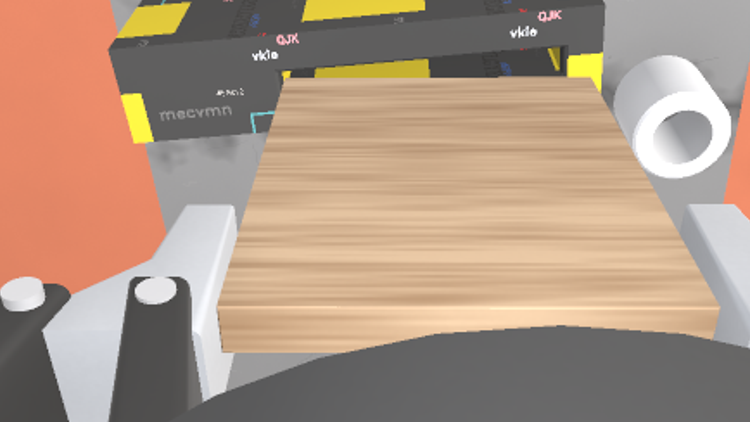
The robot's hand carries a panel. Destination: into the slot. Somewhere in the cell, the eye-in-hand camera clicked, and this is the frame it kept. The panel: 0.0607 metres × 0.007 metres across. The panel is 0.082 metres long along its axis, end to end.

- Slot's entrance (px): [421, 77]
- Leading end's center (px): [437, 94]
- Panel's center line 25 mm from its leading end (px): [443, 144]
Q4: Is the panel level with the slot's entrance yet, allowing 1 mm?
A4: No
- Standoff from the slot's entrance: 14 mm
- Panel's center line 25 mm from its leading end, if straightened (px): [443, 152]
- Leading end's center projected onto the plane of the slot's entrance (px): [434, 67]
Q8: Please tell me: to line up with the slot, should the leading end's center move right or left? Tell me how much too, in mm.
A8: 3 mm left
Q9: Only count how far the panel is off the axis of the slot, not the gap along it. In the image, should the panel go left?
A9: Yes
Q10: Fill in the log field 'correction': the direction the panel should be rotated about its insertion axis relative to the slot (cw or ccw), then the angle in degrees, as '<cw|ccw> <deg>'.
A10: ccw 5
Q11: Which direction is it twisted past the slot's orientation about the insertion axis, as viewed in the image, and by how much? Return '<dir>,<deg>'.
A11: clockwise,5
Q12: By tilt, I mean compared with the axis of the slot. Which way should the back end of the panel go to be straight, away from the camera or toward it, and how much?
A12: Away from the camera, 4 degrees.
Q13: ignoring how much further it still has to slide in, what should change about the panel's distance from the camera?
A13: make it farther
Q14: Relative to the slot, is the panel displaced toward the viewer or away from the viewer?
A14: Toward the viewer
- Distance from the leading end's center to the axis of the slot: 4 mm
